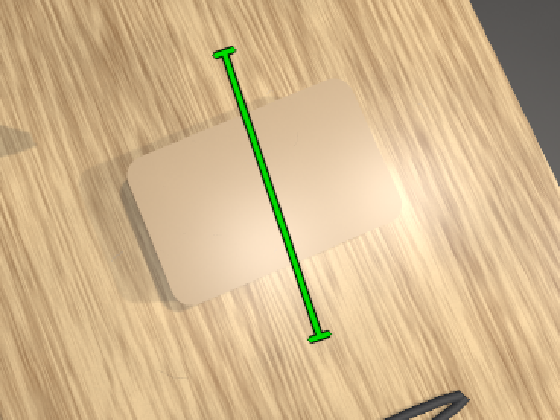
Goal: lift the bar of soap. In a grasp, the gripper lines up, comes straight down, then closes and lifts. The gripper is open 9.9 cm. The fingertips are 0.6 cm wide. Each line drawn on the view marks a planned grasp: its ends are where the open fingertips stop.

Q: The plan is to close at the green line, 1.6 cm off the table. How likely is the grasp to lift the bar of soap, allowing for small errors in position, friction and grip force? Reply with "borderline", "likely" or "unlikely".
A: likely
